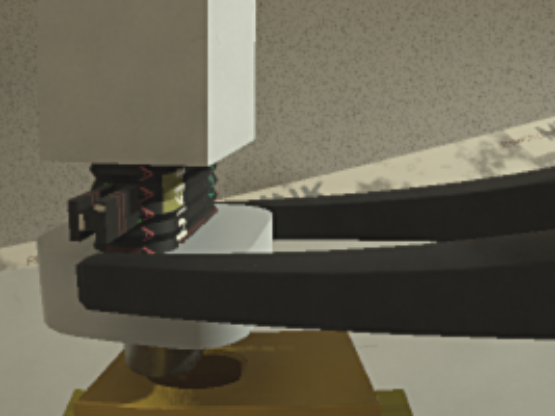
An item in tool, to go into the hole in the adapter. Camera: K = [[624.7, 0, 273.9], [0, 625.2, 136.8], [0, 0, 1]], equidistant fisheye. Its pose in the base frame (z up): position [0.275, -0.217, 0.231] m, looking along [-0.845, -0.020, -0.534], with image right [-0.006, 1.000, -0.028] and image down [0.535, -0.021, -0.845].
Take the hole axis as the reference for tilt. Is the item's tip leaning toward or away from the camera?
It's leaning away from the camera.

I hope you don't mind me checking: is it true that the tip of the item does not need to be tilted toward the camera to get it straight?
No

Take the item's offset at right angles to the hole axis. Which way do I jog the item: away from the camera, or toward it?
toward

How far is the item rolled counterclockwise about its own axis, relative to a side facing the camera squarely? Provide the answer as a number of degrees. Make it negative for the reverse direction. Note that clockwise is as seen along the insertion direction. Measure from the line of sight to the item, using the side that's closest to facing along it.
-19

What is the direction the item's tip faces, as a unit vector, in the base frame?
[0.45, -0.02, -0.89]

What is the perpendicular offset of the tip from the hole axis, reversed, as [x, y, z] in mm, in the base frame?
[1.3, 5.0, 1.0]

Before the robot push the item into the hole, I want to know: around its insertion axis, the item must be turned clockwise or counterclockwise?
Counterclockwise

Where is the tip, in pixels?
[167, 354]

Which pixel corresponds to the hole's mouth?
[198, 367]

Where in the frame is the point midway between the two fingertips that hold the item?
[127, 244]

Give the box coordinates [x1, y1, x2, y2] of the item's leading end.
[127, 333, 205, 377]

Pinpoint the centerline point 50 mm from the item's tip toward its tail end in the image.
[159, 29]

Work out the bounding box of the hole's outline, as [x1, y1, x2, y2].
[151, 350, 242, 387]

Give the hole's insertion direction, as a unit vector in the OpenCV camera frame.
[0.02, 1.00, -0.06]

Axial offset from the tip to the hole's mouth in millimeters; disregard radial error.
1.5 mm

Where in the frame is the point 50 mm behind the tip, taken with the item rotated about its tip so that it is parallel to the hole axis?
[161, 37]

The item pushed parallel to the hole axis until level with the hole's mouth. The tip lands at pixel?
[168, 363]

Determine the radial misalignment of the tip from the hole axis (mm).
5.3 mm
